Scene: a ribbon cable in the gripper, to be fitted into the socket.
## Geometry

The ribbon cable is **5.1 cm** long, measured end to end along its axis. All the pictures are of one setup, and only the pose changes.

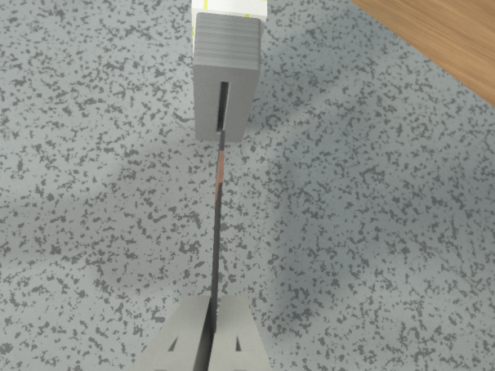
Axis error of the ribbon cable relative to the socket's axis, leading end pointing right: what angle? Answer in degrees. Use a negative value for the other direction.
0.0

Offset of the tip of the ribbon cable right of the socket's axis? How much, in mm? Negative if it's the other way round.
-0.1

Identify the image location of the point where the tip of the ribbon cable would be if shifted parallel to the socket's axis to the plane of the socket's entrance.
(221, 111)

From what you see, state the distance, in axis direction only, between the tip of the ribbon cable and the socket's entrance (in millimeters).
9.7 mm

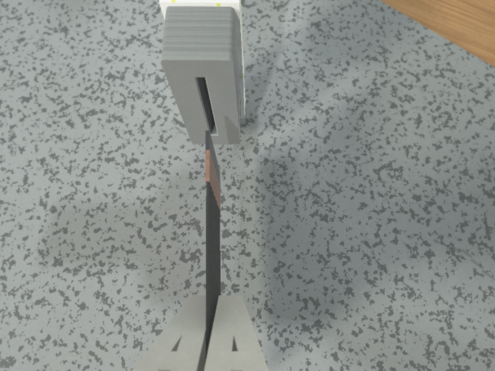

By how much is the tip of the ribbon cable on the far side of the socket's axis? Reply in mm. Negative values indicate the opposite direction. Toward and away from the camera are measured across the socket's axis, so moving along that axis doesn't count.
5.1

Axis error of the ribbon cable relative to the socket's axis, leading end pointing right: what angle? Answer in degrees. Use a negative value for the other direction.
-2.5

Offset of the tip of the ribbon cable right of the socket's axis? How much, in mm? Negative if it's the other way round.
1.6

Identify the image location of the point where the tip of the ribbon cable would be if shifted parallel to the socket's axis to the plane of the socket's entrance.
(215, 122)

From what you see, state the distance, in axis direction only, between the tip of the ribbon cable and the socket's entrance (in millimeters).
7.7 mm

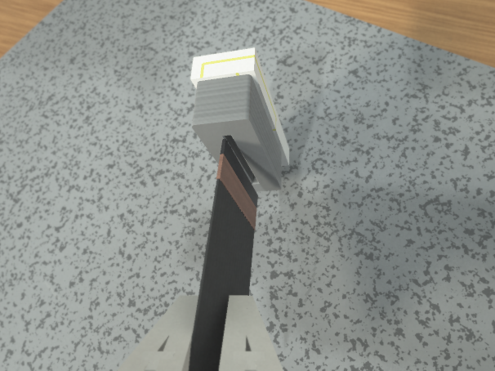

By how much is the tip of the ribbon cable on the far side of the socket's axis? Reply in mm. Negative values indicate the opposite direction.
0.2

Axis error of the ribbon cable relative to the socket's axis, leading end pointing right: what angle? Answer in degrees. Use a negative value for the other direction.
3.0

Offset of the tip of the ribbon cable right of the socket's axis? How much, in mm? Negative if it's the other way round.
-0.1

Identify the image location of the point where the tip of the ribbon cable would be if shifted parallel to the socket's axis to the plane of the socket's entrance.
(242, 163)

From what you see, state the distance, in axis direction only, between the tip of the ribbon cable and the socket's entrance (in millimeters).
1.9 mm

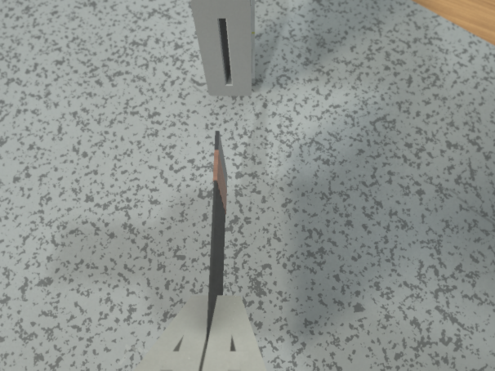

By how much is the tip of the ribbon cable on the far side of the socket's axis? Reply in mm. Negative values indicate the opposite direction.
0.0

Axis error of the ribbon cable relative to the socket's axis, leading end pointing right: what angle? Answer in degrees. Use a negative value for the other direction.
0.0

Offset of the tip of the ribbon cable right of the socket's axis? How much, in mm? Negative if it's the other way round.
0.0

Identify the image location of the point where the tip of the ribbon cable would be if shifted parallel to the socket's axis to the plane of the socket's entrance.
(226, 56)

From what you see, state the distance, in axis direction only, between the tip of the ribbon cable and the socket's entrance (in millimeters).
26.3 mm

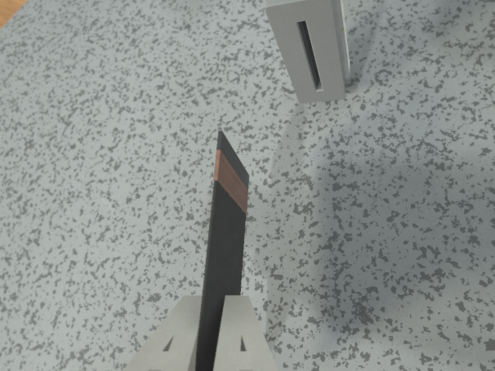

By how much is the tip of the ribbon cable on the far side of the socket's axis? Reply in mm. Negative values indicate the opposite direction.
5.4

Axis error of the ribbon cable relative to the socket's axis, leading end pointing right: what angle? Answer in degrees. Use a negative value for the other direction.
0.0

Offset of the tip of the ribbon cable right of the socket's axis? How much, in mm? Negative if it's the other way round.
-15.7

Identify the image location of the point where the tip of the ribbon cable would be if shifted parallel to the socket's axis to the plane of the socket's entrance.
(242, 72)

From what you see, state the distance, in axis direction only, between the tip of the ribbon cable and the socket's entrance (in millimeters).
21.4 mm

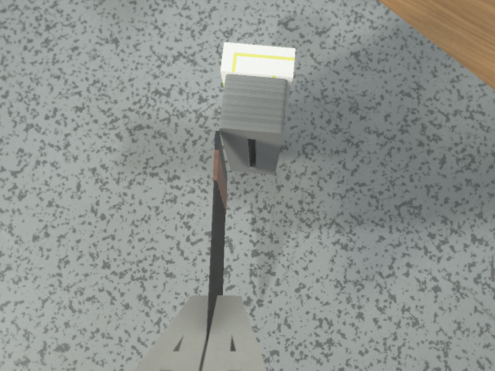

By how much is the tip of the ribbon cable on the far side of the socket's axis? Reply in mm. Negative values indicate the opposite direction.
-4.1

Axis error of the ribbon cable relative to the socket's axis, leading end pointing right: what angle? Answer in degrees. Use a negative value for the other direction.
-4.6

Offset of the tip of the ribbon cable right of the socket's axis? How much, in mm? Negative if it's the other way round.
-6.7

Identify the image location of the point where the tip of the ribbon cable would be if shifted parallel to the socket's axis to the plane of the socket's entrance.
(223, 147)

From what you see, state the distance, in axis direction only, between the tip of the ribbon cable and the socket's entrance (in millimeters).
1.9 mm

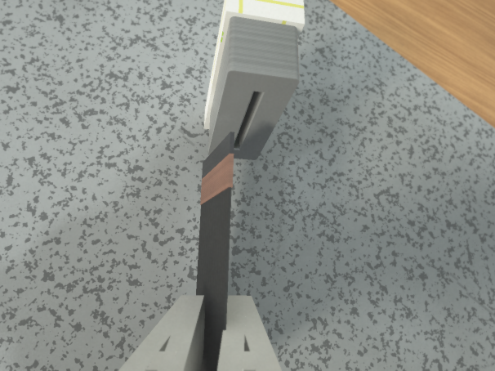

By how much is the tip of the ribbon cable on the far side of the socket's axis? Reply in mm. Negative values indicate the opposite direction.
2.7

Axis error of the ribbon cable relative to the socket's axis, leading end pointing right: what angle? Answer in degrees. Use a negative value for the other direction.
0.5

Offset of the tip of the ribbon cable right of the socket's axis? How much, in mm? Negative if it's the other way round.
-5.8

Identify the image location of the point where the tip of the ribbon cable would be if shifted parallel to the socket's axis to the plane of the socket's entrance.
(217, 130)

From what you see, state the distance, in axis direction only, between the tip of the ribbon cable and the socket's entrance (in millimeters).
4.5 mm

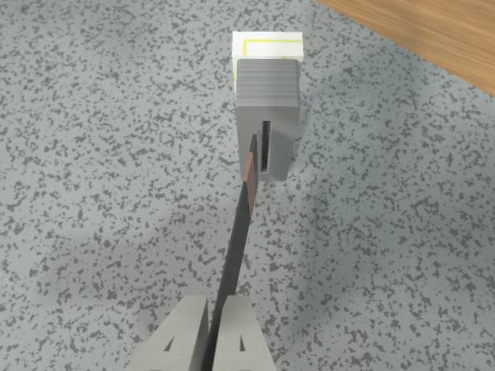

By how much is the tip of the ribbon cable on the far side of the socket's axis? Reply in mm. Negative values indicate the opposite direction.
-0.2

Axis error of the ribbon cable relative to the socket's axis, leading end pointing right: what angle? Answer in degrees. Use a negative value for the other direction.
10.6

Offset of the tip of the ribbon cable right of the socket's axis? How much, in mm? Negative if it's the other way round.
-2.1

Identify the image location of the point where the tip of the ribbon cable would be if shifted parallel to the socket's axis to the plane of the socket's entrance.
(256, 150)

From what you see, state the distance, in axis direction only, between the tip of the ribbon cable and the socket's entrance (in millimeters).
2.9 mm
